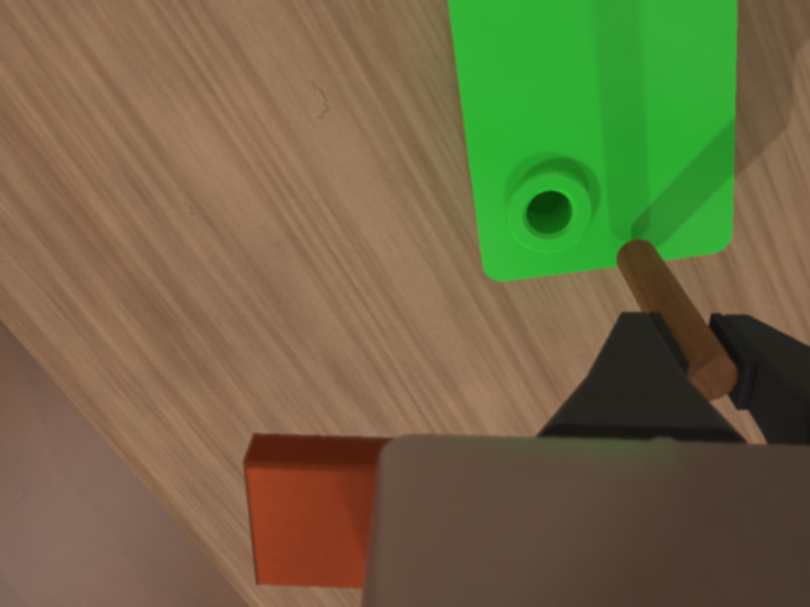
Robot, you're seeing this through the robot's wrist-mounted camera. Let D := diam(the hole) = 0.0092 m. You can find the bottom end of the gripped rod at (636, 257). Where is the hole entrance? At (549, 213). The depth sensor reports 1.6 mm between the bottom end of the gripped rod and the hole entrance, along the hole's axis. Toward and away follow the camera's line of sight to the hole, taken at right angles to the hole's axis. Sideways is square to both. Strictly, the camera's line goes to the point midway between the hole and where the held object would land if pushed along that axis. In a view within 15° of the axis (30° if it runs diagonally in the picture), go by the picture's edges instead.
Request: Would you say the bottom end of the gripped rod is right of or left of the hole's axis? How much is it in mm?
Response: Right, 11.1 mm

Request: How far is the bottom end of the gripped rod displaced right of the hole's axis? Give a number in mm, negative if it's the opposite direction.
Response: 11.1

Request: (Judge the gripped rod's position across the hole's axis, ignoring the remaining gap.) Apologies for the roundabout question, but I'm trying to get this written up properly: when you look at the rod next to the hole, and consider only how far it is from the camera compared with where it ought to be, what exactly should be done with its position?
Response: Move it closer to the camera

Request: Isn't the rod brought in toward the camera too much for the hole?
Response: No

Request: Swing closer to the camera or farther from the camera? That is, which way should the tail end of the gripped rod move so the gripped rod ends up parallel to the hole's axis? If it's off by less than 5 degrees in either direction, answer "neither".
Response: neither
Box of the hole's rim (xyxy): [526, 191, 573, 235]
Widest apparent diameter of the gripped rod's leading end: 42 px
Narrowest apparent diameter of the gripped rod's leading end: 36 px
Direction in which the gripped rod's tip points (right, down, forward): [0.04, -0.44, 0.90]
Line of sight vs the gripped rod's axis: 26 degrees
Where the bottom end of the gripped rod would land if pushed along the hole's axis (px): (634, 254)
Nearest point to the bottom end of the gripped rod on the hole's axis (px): (550, 216)
